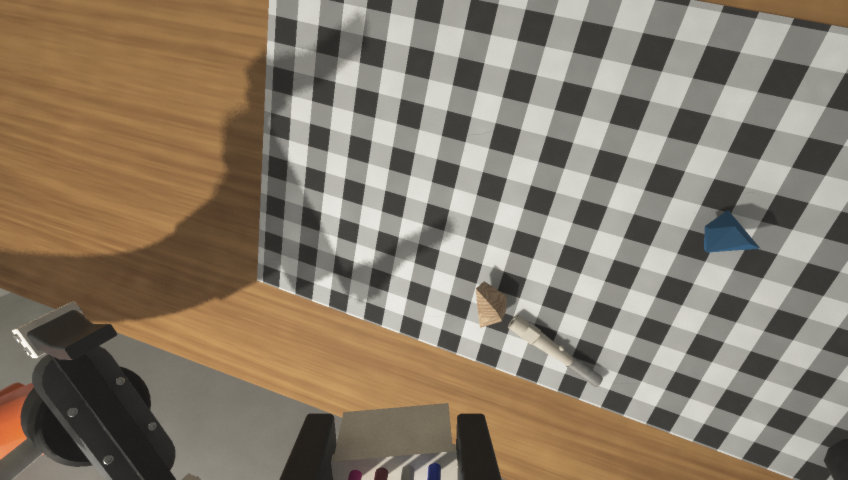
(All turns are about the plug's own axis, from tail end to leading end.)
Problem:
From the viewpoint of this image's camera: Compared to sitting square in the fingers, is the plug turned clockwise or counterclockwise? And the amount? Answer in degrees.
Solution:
counterclockwise, 6 deg
